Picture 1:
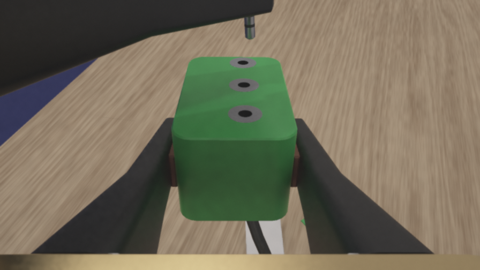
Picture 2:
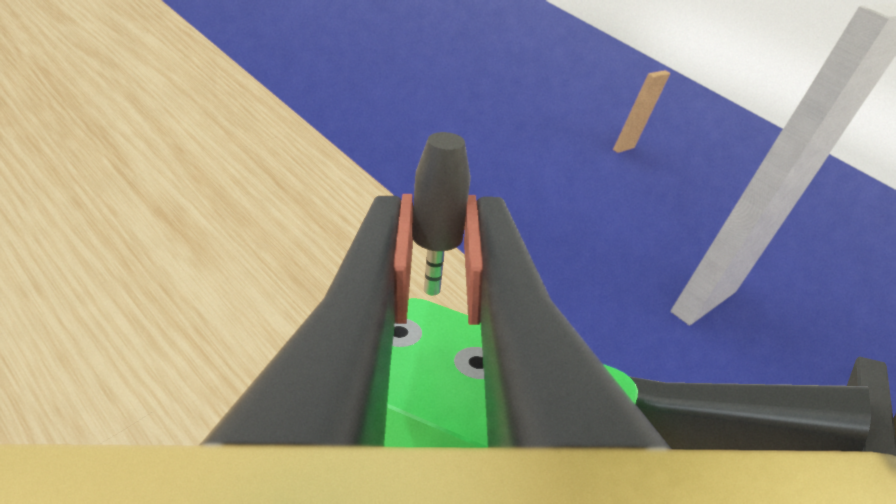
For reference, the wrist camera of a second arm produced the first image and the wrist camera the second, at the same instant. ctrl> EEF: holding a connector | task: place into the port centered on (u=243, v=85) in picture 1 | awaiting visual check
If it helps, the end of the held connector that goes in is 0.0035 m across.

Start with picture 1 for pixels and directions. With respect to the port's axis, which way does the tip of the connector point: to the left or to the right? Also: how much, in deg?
4° right
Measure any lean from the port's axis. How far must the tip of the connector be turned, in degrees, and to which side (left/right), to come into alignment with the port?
4 degrees, left
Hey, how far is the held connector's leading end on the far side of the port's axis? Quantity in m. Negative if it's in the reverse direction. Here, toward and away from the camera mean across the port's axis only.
0.013
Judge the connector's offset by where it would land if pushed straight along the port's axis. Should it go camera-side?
Yes.
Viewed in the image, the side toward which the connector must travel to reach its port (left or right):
Left
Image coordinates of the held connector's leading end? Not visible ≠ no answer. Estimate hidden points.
[250, 38]
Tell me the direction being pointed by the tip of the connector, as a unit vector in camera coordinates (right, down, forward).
[0.07, 0.81, 0.59]
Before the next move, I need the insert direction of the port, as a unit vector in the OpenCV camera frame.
[-0.01, 0.83, 0.56]
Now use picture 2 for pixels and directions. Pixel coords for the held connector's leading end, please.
[431, 292]
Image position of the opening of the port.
[478, 362]
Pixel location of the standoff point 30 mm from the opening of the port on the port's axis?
[497, 236]
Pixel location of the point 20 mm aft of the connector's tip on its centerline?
[439, 209]
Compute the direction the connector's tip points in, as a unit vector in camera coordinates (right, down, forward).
[-0.09, 0.80, 0.59]
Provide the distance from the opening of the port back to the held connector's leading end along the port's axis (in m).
0.011
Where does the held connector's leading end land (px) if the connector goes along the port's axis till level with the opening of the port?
[427, 335]
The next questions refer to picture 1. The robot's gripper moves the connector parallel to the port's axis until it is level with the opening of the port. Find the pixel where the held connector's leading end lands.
[249, 69]
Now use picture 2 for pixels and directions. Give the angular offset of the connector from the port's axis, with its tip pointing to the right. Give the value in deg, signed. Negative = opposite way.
0
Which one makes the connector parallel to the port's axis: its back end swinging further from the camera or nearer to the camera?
further
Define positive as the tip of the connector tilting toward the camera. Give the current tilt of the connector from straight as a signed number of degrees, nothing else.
-5
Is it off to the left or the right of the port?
left
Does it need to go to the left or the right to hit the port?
right
